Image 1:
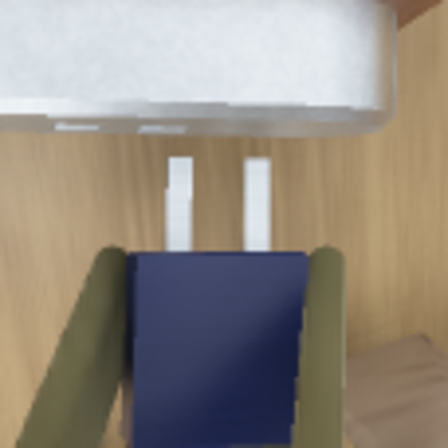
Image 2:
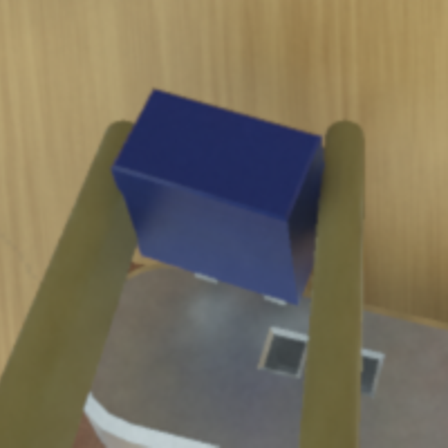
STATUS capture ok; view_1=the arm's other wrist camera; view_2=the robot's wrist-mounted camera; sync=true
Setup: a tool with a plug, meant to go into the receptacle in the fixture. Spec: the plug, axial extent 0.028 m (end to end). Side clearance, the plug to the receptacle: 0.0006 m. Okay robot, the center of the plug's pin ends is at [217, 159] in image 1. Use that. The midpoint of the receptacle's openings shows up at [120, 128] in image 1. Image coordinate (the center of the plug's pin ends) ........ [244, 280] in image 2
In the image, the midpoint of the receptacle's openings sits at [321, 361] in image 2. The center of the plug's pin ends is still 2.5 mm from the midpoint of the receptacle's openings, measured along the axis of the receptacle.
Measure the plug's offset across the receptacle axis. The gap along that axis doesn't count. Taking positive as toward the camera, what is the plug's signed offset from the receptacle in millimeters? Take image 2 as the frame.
-9.4 mm
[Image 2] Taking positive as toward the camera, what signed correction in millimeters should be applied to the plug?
+9.4 mm
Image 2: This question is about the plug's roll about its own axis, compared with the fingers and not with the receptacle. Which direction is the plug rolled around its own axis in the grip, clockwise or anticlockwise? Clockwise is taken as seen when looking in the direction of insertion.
clockwise
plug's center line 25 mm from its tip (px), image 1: [212, 411]
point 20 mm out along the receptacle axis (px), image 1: [113, 340]
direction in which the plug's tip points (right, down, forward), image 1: [0.00, -0.99, 0.17]
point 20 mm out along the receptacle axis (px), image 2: [312, 280]
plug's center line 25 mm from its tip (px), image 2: [220, 165]
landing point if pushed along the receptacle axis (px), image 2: [246, 290]
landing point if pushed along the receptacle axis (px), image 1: [217, 135]
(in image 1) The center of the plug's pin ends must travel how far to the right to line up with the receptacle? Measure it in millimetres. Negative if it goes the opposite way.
-9.6
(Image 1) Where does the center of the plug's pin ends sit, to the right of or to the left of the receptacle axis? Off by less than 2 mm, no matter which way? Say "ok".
right
